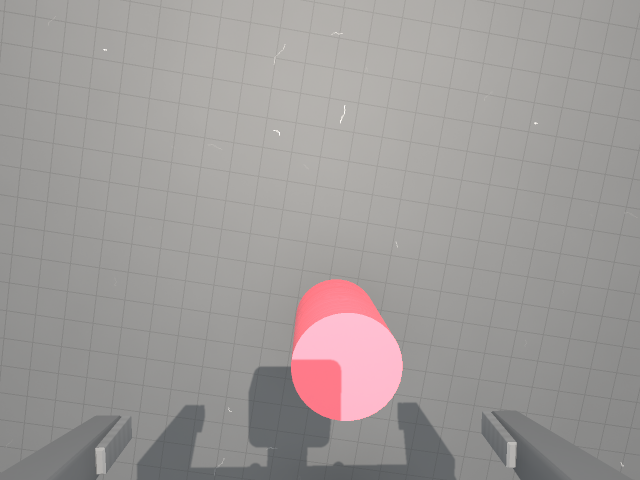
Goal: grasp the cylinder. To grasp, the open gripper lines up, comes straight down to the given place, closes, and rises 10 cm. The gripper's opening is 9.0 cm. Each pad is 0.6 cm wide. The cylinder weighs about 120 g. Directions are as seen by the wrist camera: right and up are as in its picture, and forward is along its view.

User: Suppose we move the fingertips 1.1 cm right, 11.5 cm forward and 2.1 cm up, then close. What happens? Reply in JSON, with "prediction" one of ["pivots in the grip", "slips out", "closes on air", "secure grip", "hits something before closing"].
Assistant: {"prediction": "slips out"}

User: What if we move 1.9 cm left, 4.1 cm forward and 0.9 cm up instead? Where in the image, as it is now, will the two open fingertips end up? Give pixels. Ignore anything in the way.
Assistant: [126, 351] and [385, 349]

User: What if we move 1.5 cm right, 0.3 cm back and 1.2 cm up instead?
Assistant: [185, 384] and [543, 380]

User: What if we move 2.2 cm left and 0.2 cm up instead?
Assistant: [46, 419] and [397, 414]
